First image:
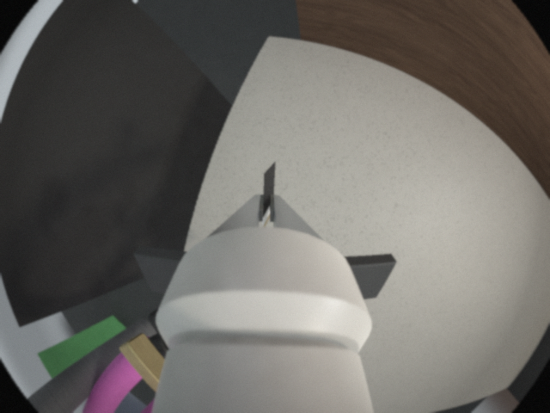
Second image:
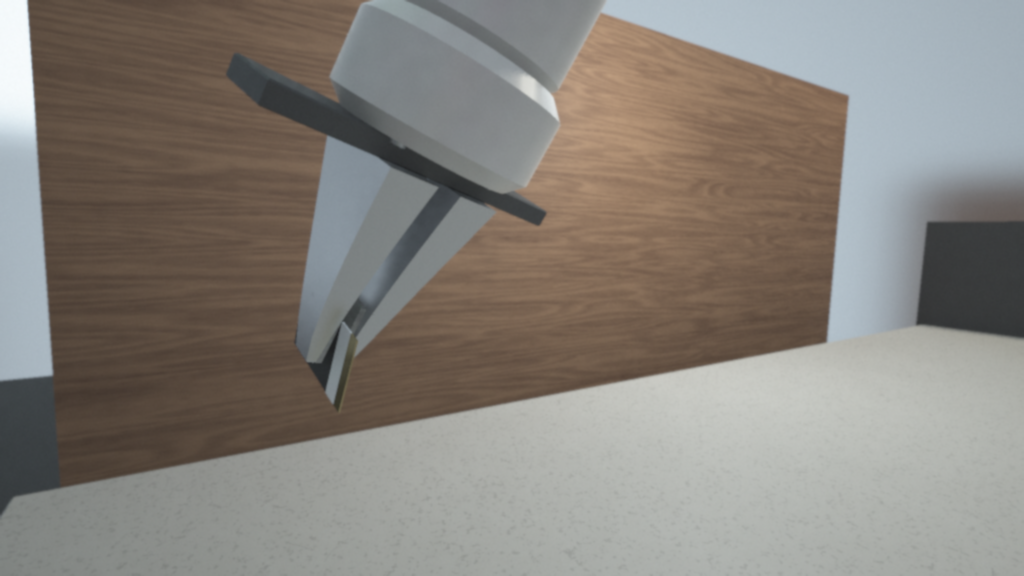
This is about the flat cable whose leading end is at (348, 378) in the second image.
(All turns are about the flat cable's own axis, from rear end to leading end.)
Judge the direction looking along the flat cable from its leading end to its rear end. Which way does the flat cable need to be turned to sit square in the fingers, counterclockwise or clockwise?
Clockwise
